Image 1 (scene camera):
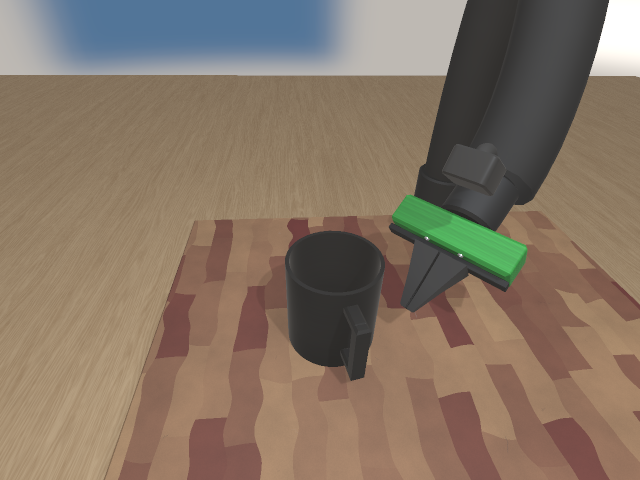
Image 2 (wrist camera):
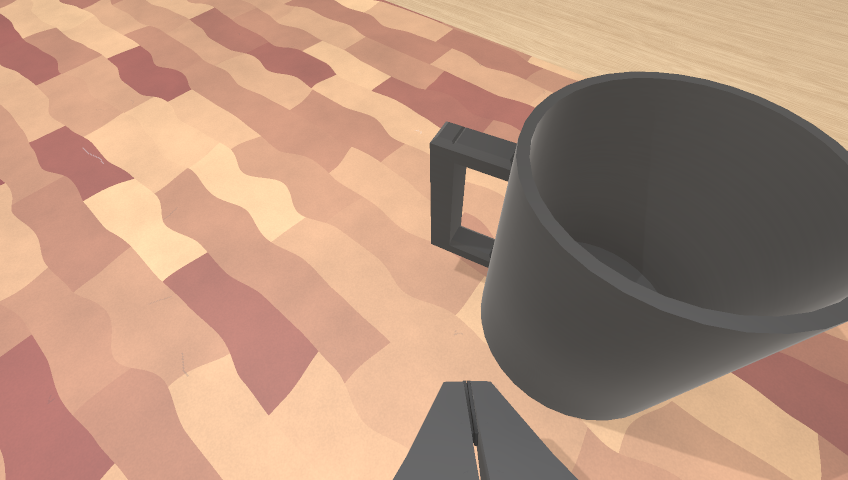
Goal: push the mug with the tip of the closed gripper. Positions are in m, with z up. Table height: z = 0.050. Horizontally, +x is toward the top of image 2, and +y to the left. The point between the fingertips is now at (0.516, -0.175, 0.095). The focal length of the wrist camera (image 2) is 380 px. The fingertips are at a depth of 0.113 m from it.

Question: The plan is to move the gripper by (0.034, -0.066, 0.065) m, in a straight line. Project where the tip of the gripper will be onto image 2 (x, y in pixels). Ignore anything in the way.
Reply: (800, 129)

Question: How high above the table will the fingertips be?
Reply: 0.110 m

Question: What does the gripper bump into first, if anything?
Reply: The mug

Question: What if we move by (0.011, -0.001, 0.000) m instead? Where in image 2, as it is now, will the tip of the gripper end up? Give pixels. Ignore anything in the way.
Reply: (466, 348)

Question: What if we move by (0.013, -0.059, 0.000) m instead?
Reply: (653, 341)

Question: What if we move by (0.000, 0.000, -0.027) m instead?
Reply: (461, 405)

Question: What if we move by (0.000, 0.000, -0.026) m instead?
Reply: (461, 404)

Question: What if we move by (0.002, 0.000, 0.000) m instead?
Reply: (466, 380)

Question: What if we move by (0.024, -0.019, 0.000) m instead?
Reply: (520, 309)

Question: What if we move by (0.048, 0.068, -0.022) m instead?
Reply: (293, 280)
